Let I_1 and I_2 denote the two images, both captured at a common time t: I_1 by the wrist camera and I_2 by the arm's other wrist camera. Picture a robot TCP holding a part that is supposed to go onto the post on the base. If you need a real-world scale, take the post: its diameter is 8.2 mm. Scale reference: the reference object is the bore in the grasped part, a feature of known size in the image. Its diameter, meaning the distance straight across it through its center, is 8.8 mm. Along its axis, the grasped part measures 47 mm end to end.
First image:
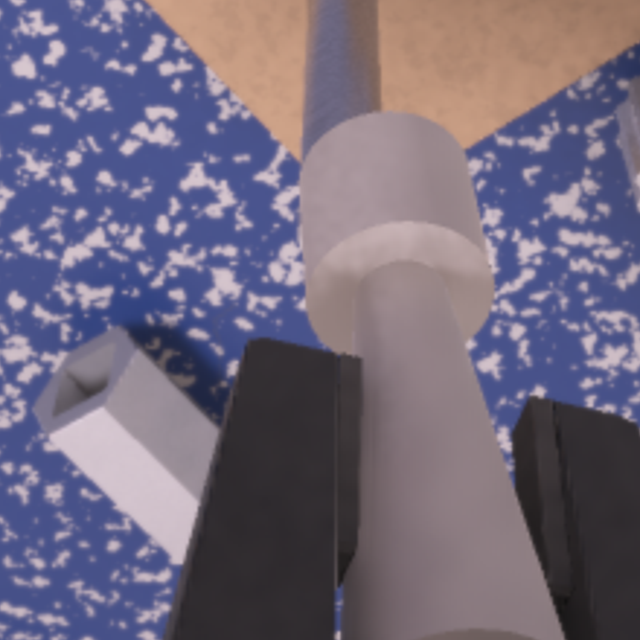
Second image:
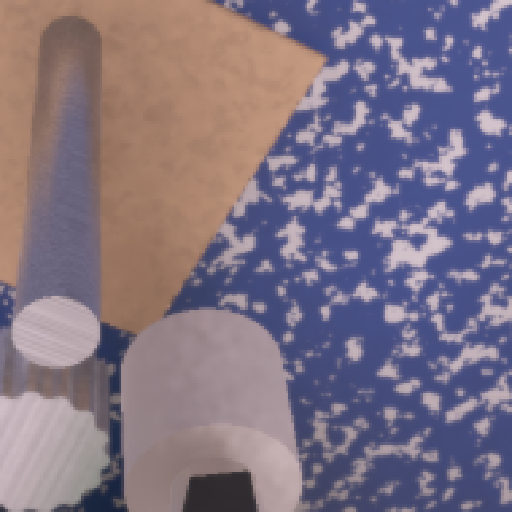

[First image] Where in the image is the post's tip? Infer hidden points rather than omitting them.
[342, 235]
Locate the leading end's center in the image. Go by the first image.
[384, 179]
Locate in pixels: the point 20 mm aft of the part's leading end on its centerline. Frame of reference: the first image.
[409, 354]
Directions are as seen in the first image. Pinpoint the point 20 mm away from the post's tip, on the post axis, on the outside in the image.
[342, 396]
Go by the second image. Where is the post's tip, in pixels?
[56, 332]
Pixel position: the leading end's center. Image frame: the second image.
[201, 369]
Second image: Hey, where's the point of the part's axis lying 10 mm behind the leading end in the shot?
[210, 452]
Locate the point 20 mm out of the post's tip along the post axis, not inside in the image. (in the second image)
[48, 482]
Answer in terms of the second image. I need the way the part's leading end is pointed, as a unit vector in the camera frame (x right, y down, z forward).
[-0.08, -0.55, 0.83]
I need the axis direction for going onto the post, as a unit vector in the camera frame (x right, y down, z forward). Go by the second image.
[-0.07, -0.50, 0.86]
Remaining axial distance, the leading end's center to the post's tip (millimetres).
8.8 mm
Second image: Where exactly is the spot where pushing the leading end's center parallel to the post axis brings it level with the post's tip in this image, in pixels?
[196, 309]
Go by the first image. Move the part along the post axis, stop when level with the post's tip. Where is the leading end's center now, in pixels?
[381, 118]
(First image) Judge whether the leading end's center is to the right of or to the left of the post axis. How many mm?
right, 3.7 mm
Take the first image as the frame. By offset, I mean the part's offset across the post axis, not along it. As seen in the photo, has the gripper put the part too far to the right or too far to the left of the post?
It has put it too far to the right.
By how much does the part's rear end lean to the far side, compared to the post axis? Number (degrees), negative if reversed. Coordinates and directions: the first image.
1
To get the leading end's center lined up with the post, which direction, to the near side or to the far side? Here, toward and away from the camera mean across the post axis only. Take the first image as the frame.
far side
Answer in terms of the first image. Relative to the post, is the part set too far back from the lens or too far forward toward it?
Too far forward toward the lens, 12.6 mm.
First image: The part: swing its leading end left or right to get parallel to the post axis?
right
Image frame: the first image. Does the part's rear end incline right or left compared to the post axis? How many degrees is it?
right, 4°
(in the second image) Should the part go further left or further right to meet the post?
left
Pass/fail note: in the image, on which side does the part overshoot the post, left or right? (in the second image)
Right
